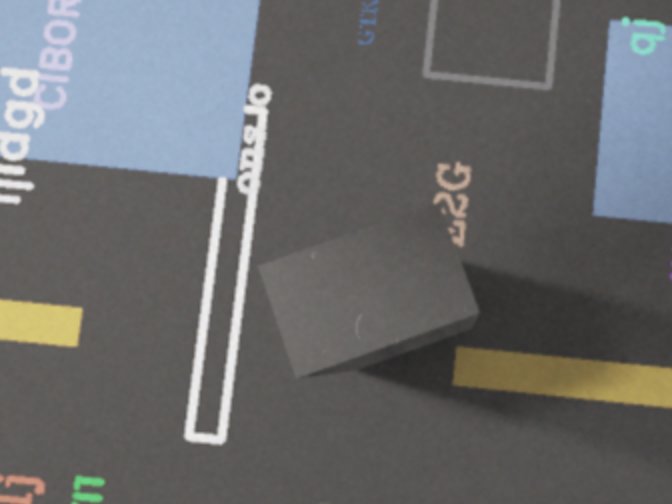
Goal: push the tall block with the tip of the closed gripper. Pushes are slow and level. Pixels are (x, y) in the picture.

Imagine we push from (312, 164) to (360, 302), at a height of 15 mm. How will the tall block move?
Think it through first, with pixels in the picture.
In the picture, it goes mostly down.
The center of mass is at (388, 304). Projected to the push's height, it's at (397, 311).
The push's line passes left of the center of mass.
Pushing down, left of the center of mass, turns it counterclockwise.
Answer: It slides, and turns counterclockwise by about 25° (seen from above).
